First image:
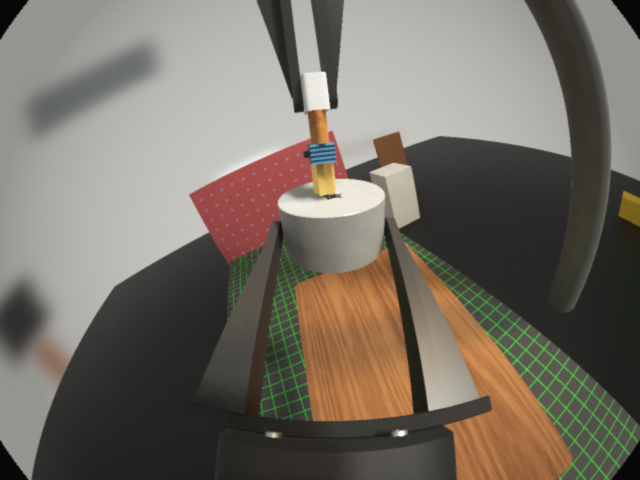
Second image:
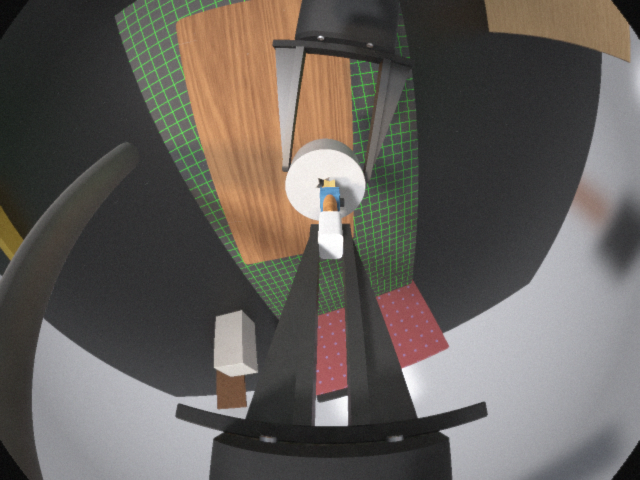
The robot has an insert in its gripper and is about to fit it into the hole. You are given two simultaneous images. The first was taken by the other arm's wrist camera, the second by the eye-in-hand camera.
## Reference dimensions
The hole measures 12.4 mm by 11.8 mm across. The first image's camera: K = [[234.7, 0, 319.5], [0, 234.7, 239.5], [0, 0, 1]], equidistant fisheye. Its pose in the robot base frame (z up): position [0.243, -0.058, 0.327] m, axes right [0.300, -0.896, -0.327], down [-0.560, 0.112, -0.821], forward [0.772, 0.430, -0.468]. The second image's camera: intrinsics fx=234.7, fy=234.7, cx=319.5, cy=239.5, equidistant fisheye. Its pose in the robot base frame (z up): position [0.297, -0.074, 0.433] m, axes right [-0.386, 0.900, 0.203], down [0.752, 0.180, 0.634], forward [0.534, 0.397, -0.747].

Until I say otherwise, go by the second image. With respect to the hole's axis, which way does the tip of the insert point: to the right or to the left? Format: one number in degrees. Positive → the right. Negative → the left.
0
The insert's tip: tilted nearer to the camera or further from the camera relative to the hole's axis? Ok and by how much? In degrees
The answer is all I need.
Nearer, 5°
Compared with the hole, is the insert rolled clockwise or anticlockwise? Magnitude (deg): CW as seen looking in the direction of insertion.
Clockwise, 2°
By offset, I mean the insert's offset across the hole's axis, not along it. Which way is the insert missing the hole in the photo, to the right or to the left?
It's missing it to the right.
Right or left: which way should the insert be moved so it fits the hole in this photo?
left
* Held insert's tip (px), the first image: (325, 193)
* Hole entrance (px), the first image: (332, 195)
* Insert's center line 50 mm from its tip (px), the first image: (314, 97)
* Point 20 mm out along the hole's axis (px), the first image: (329, 158)
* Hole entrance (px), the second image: (324, 184)
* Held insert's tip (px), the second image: (329, 185)
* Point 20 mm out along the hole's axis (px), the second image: (324, 197)
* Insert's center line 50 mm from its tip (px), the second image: (330, 232)
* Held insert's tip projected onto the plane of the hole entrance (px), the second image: (329, 184)
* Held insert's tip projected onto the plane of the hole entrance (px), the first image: (326, 196)
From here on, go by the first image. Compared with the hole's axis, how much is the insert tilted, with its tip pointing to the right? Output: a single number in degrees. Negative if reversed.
1
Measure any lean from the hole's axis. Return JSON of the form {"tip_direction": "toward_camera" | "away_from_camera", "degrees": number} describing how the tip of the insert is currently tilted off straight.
{"tip_direction": "toward_camera", "degrees": 5}
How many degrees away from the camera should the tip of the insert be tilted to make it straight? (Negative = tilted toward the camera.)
5°
